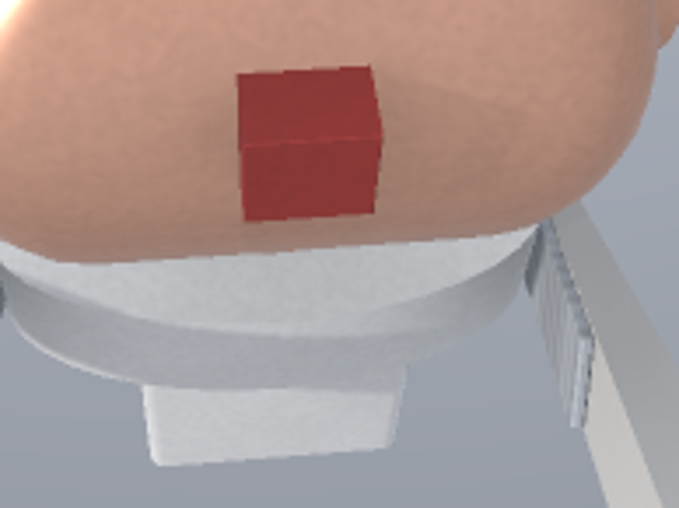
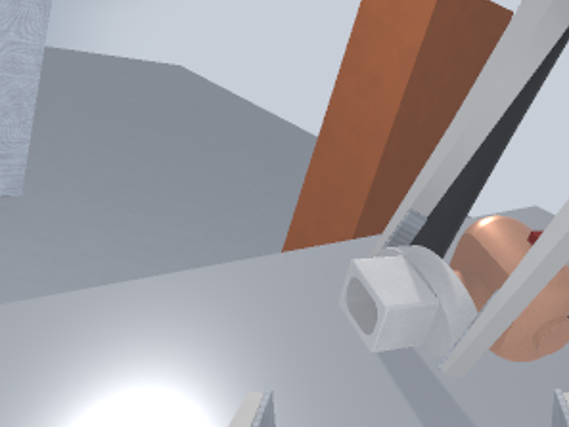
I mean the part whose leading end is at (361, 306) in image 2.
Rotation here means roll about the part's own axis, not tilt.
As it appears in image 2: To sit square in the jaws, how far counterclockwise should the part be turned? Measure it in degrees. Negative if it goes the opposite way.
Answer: 5.2
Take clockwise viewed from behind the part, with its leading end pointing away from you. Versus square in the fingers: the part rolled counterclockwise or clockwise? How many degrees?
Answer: Counterclockwise, 5.2 deg
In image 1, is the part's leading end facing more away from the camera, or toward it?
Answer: Away
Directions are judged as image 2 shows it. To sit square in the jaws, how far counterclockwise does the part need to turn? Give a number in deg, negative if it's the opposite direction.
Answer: 5.2
